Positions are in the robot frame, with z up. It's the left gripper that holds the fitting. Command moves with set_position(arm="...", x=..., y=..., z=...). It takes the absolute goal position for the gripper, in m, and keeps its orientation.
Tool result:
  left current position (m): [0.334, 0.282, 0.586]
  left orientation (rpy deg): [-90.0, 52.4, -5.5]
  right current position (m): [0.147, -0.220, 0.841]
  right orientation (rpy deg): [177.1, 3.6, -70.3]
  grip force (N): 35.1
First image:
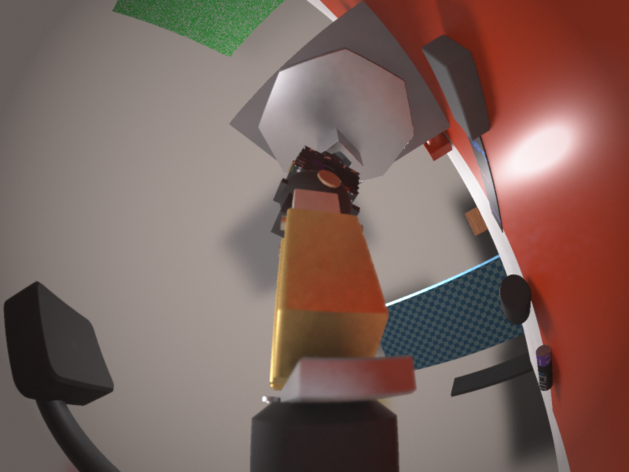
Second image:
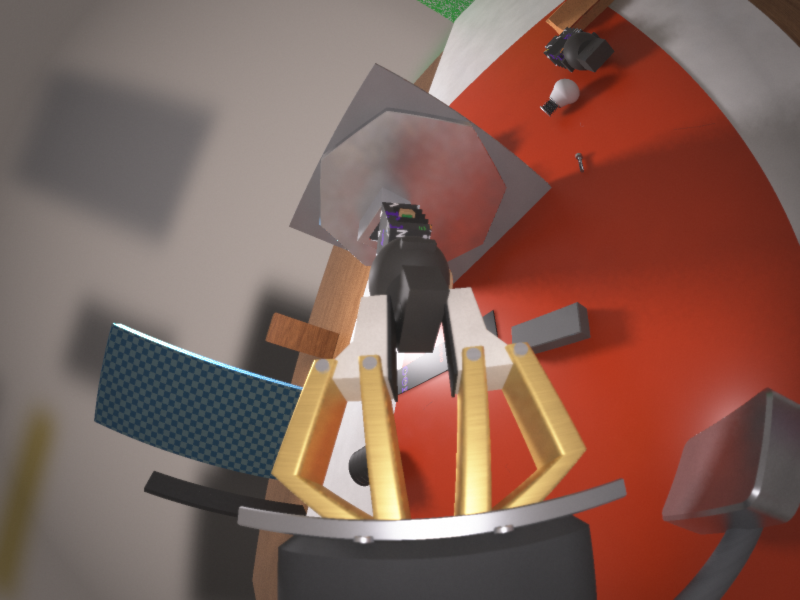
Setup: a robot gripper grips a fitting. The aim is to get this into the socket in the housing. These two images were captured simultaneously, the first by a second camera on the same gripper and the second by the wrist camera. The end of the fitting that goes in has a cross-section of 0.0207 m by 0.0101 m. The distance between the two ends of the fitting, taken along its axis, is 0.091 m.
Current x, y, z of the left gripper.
[0.334, 0.282, 0.586]
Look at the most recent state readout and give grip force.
35.1 N
